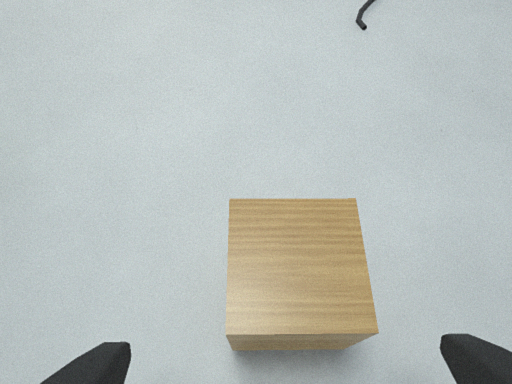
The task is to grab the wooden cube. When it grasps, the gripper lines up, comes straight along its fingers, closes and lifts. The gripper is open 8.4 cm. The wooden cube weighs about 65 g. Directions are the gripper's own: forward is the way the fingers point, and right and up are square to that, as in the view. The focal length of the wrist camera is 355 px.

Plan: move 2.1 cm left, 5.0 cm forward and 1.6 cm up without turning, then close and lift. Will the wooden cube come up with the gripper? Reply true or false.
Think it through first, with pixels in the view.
Open fingertips: (112, 226) and (326, 222)
Their height above the table: 3.7 cm
Way in: a finger hits the wooden cube at (354, 248).
Answer: false

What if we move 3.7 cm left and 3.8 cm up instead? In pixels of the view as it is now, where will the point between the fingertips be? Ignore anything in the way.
(135, 215)
